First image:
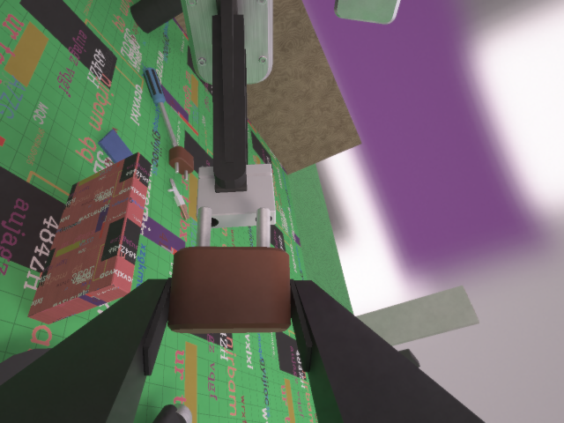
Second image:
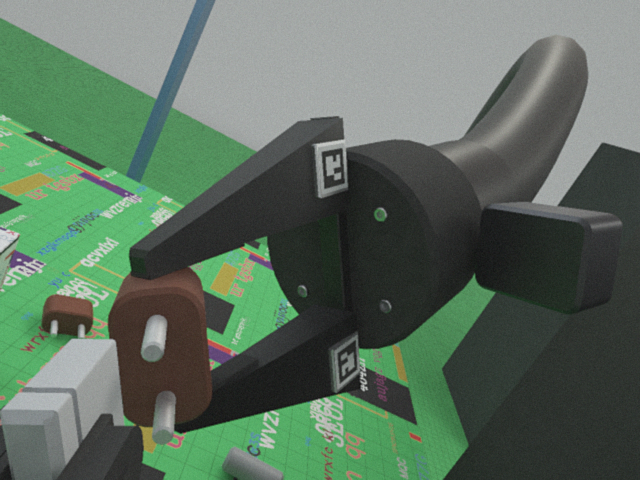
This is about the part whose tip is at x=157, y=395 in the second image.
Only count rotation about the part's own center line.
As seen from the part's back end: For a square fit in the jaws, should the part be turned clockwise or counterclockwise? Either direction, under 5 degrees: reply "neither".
neither
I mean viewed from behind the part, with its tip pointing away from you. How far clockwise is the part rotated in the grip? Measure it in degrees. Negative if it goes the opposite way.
-3
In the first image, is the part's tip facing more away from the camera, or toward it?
away
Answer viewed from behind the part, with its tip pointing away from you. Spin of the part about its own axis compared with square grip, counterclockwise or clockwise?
counterclockwise
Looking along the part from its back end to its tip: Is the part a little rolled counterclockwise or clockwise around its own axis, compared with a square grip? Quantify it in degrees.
3 degrees counterclockwise
